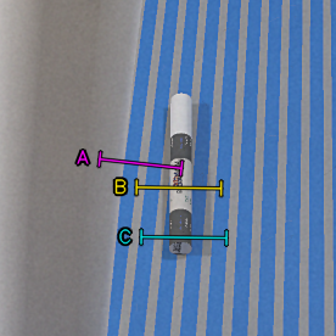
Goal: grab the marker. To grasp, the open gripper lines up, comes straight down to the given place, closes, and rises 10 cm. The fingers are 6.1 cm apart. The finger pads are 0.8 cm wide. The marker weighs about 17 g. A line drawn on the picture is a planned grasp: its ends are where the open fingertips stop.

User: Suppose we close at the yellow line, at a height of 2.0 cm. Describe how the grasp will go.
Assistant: The fingers miss it, and close on air.
